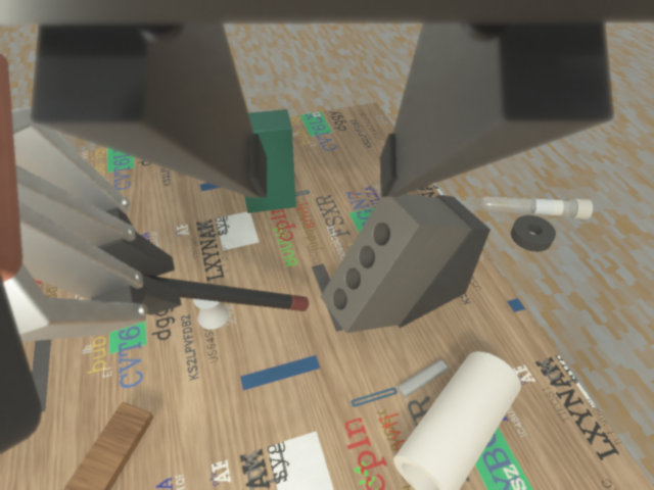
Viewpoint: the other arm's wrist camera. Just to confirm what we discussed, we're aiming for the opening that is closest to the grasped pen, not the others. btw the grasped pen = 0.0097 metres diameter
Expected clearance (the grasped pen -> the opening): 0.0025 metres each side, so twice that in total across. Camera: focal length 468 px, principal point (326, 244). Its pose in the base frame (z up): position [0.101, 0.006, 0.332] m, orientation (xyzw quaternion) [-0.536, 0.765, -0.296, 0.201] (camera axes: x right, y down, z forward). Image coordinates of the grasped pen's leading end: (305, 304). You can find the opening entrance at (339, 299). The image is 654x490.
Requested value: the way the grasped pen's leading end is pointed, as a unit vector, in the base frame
[-0.02, -0.83, -0.55]

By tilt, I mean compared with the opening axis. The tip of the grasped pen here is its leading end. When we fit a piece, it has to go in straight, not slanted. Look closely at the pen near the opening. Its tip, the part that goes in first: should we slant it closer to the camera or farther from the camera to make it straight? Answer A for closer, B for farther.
B

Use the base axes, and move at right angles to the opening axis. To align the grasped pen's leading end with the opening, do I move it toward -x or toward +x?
+x

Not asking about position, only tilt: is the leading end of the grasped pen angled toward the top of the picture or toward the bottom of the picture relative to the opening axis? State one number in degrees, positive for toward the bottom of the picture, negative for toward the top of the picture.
10

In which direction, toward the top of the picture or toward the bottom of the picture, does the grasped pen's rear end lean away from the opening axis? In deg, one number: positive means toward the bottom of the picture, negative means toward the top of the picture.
-10

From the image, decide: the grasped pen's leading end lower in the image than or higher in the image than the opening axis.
Lower

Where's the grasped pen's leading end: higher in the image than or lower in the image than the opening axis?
Lower

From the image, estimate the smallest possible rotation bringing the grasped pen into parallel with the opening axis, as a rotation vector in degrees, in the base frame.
[-3, -5, 8]

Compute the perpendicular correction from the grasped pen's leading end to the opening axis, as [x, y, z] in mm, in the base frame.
[1.2, 0.0, 0.4]
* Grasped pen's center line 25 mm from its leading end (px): (272, 300)
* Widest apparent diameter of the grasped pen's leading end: 12 px
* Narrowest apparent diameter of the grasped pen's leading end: 7 px
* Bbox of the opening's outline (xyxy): [332, 288, 346, 309]
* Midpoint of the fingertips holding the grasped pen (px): (161, 285)
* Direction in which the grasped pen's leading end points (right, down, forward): [0.78, 0.18, 0.60]
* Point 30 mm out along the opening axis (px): (306, 302)
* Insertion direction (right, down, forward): [0.74, 0.01, 0.67]
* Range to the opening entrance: 32.7 cm
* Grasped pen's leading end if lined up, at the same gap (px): (305, 302)
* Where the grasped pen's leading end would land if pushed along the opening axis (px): (340, 300)
